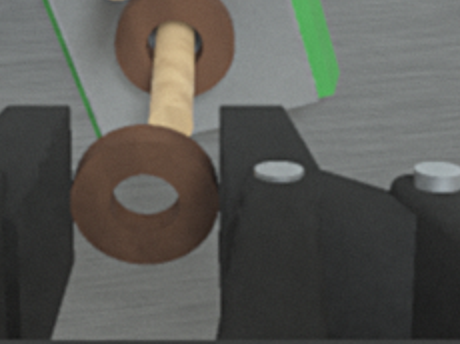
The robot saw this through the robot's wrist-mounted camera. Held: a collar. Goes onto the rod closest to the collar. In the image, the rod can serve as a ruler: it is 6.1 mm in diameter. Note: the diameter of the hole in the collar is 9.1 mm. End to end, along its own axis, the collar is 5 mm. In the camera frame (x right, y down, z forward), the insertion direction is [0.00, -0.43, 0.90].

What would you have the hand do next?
Move the collar 2.7 mm right and 5.3 mm to the near side. Then push it straight on.
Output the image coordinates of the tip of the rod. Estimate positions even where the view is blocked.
(170, 125)
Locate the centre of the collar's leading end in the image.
(146, 185)
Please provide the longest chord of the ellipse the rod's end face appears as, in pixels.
45
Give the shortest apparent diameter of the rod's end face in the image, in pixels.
38
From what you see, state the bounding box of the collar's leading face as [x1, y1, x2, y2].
[74, 123, 218, 244]
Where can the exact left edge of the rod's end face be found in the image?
(148, 124)
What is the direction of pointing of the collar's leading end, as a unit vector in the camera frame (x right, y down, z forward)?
[0.00, -0.43, 0.90]
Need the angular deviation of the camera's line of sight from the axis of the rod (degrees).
30.2
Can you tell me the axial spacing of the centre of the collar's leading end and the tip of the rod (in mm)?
7.1
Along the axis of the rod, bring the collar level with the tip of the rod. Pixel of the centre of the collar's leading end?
(148, 157)
